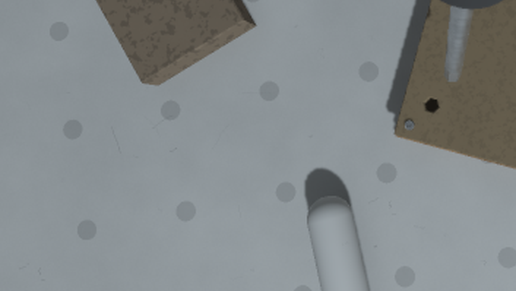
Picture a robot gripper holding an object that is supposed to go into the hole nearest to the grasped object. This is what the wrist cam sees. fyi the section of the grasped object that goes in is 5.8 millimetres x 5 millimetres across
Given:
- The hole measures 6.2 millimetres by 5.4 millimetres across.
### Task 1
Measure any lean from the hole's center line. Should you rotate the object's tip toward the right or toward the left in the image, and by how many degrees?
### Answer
Toward the right, 8.8°
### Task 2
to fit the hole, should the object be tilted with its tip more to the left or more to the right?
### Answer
right
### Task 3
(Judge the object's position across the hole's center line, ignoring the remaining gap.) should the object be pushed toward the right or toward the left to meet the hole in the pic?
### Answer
toward the left
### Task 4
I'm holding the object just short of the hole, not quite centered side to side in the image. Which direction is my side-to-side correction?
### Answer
Leftward.
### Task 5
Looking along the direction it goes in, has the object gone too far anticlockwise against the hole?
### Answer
Yes
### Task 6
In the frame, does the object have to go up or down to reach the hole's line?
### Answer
It has to go down in the frame.
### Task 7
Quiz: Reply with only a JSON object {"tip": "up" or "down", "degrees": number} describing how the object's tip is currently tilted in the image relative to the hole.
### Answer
{"tip": "down", "degrees": 13.2}
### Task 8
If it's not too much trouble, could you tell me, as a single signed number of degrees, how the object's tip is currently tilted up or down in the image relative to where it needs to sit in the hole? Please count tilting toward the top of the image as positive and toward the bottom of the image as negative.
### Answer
-13.2°
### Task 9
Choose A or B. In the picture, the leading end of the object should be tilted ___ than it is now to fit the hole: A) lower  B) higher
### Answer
B
